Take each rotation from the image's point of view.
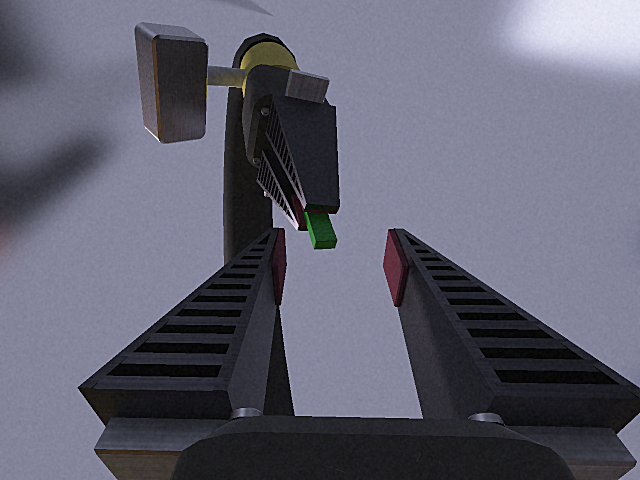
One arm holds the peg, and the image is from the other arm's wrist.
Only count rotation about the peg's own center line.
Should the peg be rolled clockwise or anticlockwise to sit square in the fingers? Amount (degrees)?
clockwise, 7°
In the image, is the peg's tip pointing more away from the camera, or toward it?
toward
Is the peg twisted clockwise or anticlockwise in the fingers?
anticlockwise
